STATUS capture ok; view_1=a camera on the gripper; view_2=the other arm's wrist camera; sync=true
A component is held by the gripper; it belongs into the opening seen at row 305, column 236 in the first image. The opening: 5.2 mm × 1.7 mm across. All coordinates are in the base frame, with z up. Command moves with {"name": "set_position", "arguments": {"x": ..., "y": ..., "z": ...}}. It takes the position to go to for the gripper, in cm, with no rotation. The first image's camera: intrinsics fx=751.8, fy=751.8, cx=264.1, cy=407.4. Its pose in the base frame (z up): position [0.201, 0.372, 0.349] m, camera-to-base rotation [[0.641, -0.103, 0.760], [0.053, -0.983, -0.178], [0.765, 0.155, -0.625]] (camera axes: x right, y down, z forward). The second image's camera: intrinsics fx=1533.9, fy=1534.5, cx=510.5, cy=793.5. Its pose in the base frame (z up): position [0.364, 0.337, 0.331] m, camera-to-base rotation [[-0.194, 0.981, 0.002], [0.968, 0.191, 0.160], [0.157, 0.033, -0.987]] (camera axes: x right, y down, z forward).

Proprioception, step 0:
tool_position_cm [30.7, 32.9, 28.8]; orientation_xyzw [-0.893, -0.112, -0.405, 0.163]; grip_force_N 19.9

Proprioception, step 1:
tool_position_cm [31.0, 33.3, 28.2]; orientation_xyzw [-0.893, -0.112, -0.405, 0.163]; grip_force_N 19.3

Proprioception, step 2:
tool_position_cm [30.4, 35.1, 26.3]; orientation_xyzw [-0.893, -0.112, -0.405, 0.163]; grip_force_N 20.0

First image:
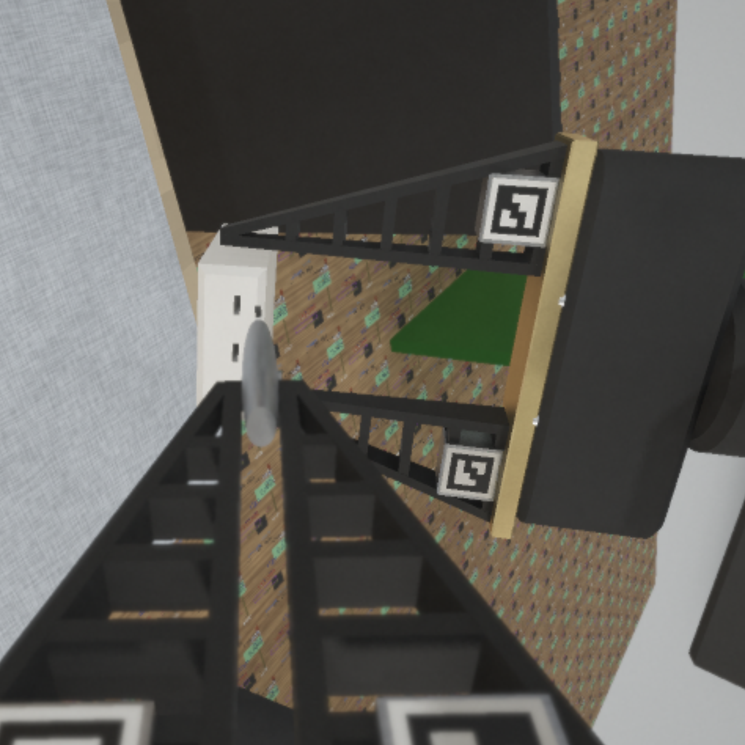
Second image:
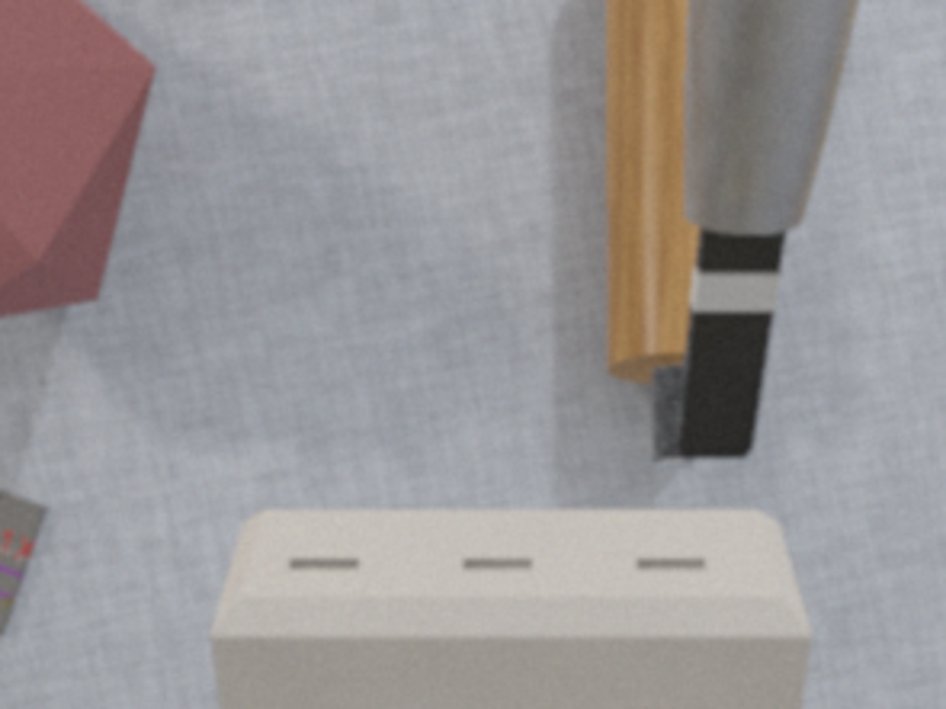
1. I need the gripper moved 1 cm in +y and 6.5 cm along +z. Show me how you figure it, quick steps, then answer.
Now at [30.4, 35.1, 26.3]
Move by [0.0, 1.0, 6.5]
x: 30.4 + 0.0 = 30.4
y: 35.1 + 1.0 = 36.1
z: 26.3 + 6.5 = 32.8
So: {"name": "set_position", "arguments": {"x": 30.4, "y": 36.1, "z": 32.8}}
